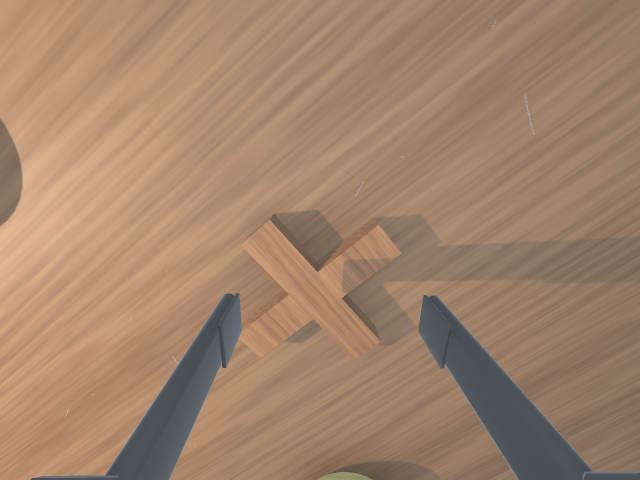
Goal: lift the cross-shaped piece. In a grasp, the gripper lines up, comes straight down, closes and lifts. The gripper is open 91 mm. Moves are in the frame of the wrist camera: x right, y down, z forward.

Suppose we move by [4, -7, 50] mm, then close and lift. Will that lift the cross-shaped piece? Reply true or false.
true

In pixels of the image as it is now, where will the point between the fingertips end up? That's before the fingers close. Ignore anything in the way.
[334, 283]
